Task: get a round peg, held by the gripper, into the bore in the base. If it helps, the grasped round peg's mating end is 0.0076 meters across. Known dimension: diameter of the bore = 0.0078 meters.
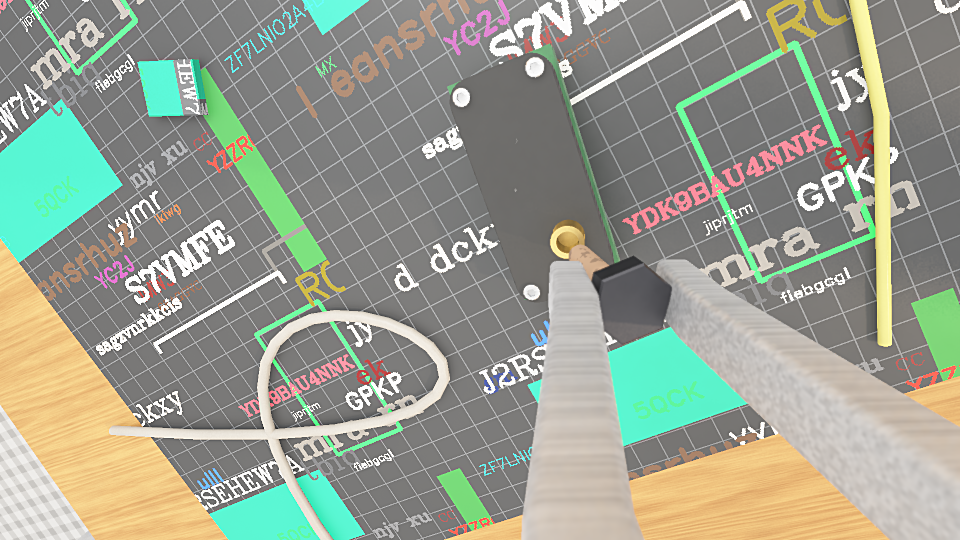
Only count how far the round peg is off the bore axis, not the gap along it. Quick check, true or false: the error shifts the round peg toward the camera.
False
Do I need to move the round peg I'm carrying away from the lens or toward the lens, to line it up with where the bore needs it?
I need to move it toward the lens.
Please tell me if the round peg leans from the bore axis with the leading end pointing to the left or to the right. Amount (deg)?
Left, 20°
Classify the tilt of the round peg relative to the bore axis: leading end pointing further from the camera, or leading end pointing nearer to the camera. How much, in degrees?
0°
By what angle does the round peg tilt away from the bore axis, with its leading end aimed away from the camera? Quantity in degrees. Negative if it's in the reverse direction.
0
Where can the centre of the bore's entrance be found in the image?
(567, 242)
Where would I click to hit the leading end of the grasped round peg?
(579, 255)
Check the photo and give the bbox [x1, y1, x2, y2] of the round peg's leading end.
[569, 245, 588, 265]
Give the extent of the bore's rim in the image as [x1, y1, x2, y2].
[556, 231, 578, 253]
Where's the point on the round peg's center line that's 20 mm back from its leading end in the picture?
(600, 275)
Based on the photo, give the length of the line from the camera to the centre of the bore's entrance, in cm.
18.6 cm
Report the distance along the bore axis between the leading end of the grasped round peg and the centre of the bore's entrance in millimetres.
Can't tell exactly when looking along the axis: probably 0 to 14 mm. A side view would settle it.
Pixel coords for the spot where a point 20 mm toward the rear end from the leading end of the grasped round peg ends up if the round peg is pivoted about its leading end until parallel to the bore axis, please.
(577, 274)
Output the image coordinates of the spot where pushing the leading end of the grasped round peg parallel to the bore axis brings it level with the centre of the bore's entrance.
(579, 248)
